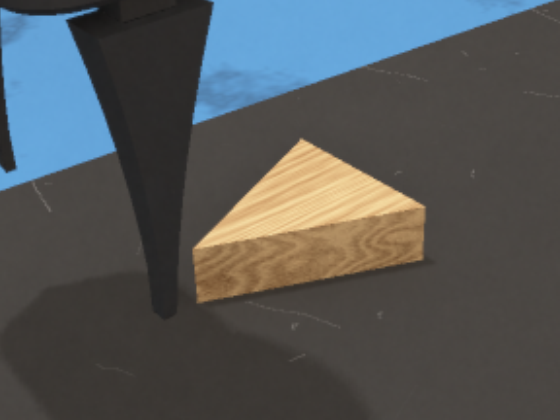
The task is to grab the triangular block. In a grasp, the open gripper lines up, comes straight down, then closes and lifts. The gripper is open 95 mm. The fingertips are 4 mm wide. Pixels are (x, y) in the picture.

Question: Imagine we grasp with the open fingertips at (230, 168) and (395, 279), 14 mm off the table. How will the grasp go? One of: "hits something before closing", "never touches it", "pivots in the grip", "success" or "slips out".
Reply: success
